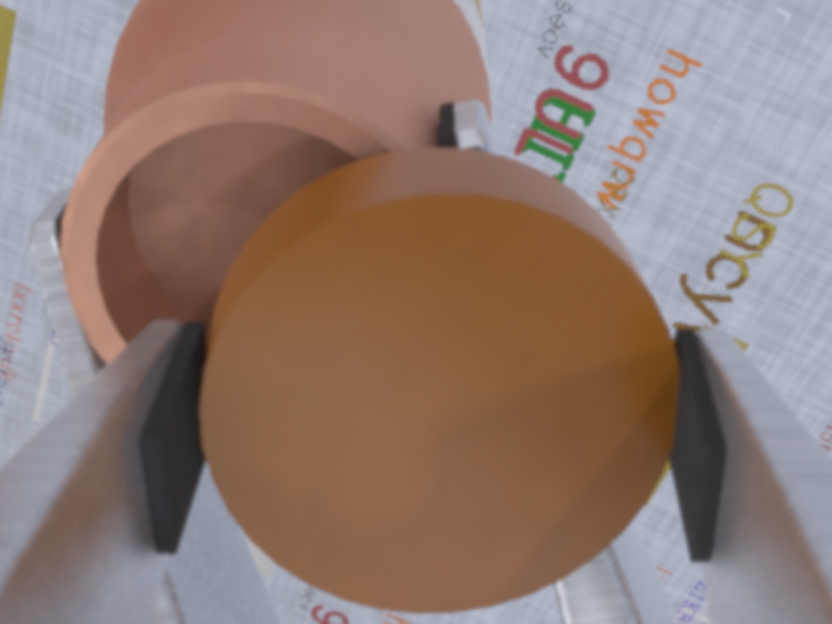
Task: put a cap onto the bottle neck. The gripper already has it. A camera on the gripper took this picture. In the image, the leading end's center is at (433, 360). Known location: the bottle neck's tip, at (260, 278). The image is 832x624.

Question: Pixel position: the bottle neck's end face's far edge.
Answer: (246, 435)

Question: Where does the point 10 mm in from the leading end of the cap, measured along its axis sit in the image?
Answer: (441, 405)

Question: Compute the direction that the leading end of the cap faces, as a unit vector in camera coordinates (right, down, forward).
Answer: [-0.11, -0.49, 0.86]

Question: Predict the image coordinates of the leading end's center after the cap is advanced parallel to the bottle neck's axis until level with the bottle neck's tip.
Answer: (433, 349)

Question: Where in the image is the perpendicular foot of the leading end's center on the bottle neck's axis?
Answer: (257, 288)

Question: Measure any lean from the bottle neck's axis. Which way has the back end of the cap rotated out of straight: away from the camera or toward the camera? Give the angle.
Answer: Toward the camera, 3.2°

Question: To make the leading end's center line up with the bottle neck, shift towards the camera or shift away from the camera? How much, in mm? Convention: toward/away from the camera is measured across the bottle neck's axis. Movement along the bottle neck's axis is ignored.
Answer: towards, 6 mm

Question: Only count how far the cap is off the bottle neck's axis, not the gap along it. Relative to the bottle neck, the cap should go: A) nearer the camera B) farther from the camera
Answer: A

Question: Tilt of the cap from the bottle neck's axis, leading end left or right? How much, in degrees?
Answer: left, 4.5°

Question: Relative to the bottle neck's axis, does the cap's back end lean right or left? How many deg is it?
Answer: right, 4.5°
